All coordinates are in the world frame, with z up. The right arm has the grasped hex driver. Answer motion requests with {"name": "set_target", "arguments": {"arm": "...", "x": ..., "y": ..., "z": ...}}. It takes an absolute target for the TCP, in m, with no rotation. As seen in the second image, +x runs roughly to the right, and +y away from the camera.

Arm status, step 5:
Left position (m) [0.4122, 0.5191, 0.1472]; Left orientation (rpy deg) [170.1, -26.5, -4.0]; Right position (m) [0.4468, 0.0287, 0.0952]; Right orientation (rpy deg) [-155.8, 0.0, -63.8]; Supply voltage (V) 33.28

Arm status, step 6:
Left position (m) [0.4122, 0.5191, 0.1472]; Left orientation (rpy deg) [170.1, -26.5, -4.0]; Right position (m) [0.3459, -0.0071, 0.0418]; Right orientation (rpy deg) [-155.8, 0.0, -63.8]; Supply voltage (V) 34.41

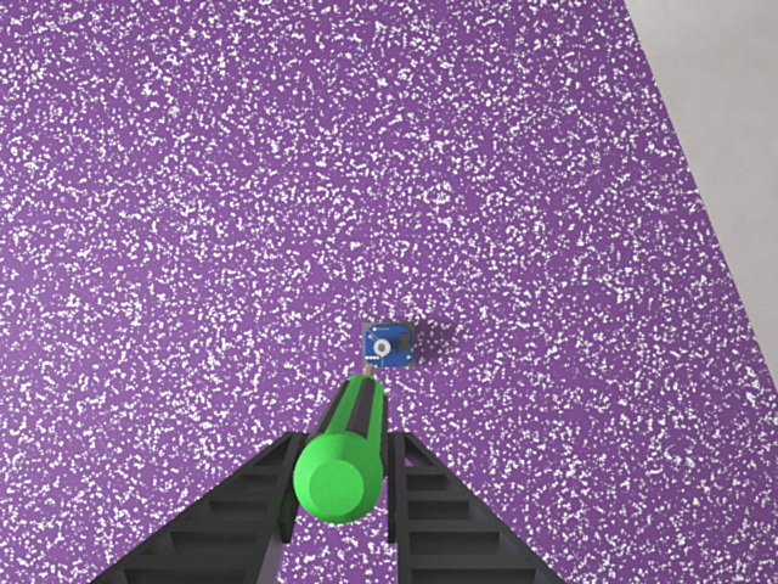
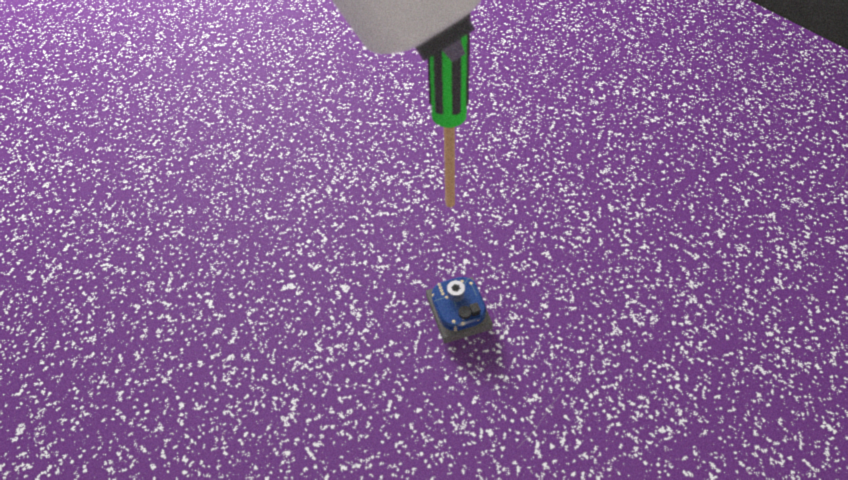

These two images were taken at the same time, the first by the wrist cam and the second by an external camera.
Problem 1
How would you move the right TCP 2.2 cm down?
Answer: {"name": "set_target", "arguments": {"arm": "right", "x": 0.3459, "y": -0.0071, "z": 0.0198}}
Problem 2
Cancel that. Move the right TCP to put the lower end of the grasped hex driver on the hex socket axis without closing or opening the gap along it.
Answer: {"name": "set_target", "arguments": {"arm": "right", "x": 0.3492, "y": -0.0101, "z": 0.0418}}
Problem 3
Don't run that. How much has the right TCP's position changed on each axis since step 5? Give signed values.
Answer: [-0.1009, -0.0358, -0.0534]
